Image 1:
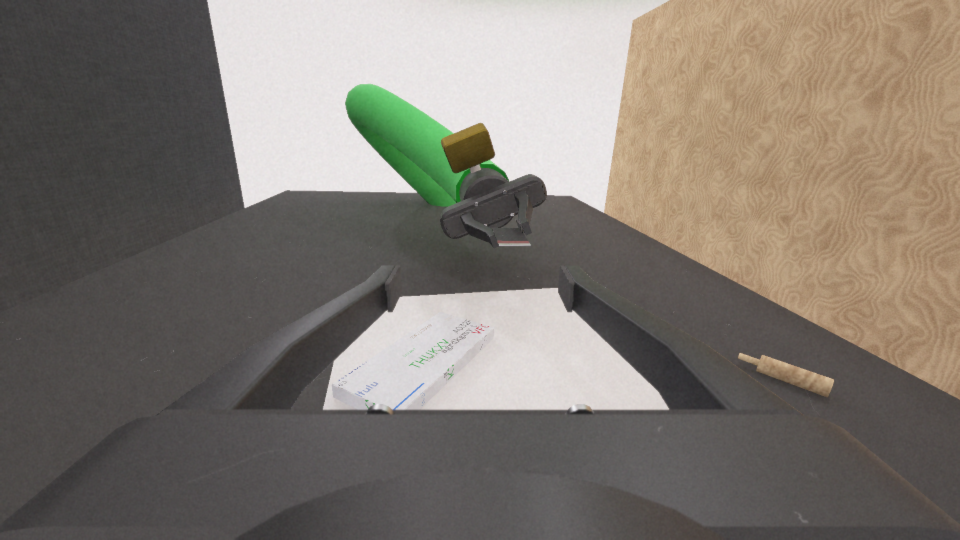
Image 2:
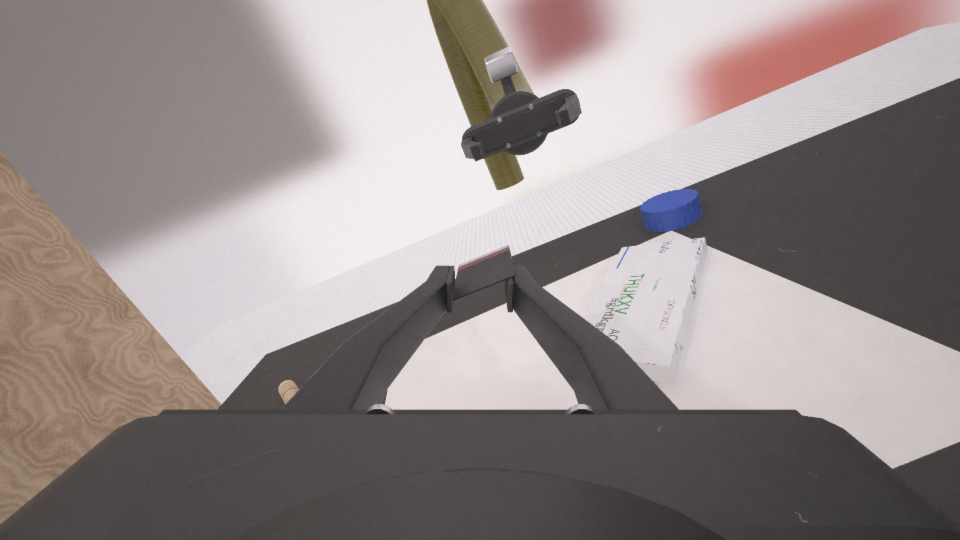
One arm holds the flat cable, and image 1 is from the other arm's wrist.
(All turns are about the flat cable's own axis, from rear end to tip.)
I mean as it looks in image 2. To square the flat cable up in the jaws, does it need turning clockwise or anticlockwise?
Clockwise
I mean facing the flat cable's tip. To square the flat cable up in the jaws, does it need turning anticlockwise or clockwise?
Anticlockwise
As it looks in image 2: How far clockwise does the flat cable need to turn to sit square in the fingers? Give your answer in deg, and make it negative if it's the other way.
+23
